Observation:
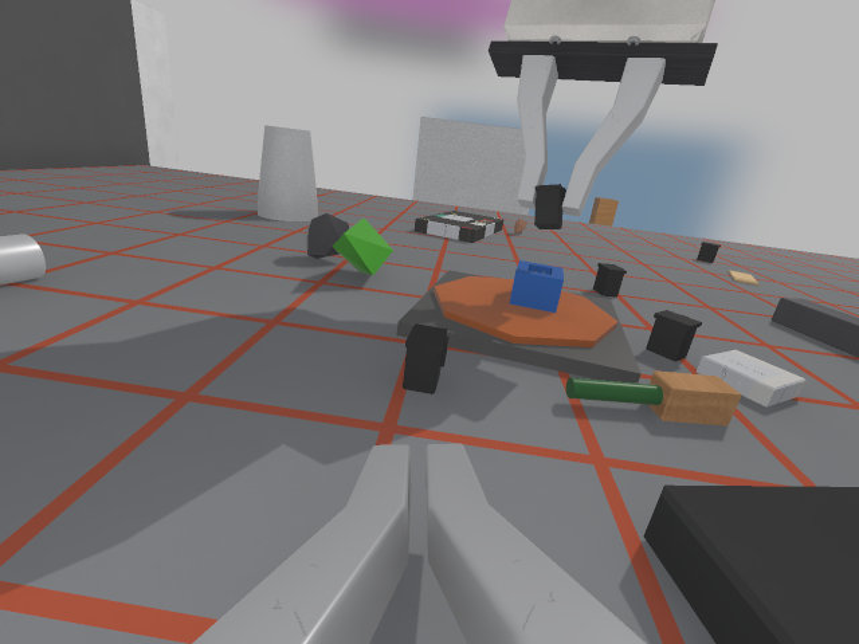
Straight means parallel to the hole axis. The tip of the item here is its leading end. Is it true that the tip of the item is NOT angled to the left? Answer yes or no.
yes
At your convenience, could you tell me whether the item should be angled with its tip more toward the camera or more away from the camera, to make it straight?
Away
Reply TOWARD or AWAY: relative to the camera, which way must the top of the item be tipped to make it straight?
TOWARD
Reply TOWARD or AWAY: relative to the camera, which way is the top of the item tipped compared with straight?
AWAY
